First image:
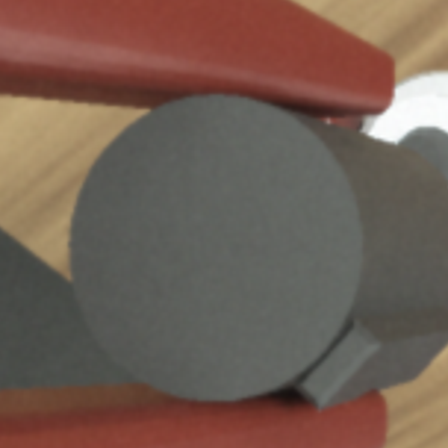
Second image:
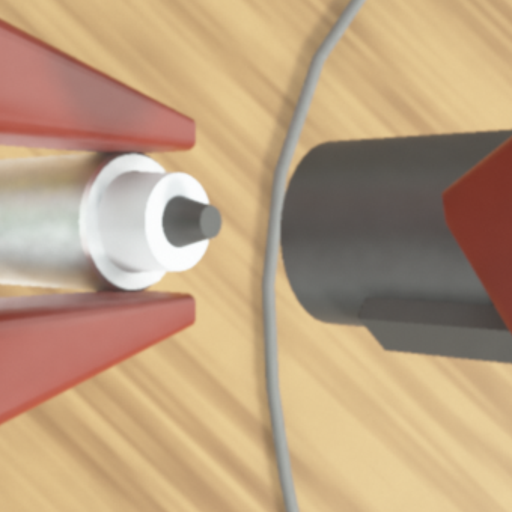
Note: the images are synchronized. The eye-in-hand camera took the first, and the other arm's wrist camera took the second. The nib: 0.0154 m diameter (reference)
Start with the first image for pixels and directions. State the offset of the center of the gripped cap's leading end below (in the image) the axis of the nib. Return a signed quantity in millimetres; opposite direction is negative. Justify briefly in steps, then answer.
Leading end at (359, 250), nib at (416, 157)
Gap along the axis ≈ 26.3 mm
Pushed straight on, it lands at (414, 252)
Its miss has a component of 94.4 px down in the image
Scale that way ≈ 9.66 px/mm
Offset = 94.4 / 9.66 = 9.8 mm
Final answer: 9.8

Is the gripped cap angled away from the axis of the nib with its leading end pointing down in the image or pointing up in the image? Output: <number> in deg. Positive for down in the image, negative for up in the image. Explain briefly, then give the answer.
Leading end at (359, 250)
30 mm back along its center line: (270, 248)
If it were straight, that would be at (270, 248)
The difference has a component of 0.0 px up in the image
At about 13.4 px/mm, that's 0.0 / 13.4 = 0.0 mm
Its back end leans asin(0.0 / 30) = 0° that way
Final answer: 0
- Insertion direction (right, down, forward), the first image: [0.22, 0.05, 0.98]
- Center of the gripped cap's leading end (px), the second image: (332, 232)
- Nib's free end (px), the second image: (211, 221)
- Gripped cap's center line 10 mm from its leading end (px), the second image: (412, 233)
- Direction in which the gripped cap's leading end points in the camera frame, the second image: [-0.72, 0.02, 0.69]
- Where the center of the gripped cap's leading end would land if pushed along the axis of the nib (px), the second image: (163, 230)

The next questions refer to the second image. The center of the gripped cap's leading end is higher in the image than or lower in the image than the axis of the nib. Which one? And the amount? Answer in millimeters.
Lower, 1.2 mm

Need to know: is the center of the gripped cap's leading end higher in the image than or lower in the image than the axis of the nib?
Lower
